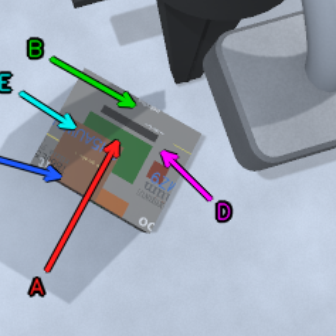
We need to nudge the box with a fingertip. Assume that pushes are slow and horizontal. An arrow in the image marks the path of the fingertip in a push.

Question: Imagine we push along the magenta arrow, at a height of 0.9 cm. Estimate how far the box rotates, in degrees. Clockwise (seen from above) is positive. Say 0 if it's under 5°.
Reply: -18
